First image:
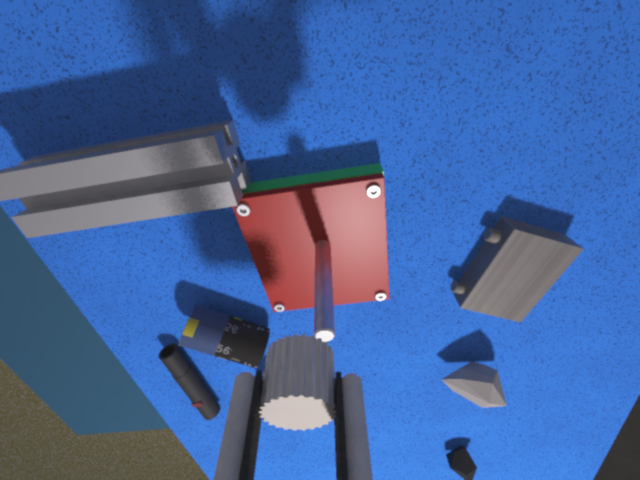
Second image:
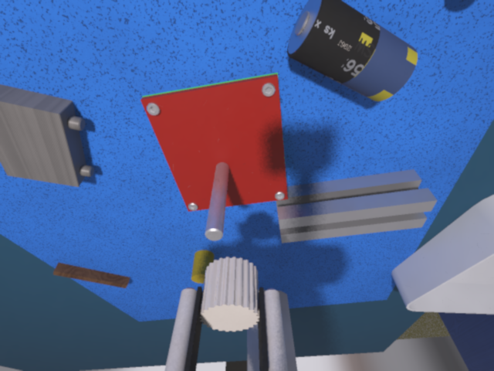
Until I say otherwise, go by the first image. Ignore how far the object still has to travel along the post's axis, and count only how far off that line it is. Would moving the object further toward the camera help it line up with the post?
No
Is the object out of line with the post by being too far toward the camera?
Yes
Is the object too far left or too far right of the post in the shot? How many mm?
Left, 9 mm
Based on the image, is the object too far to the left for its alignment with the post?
Yes
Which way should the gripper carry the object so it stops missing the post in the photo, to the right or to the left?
It should carry it to the right.
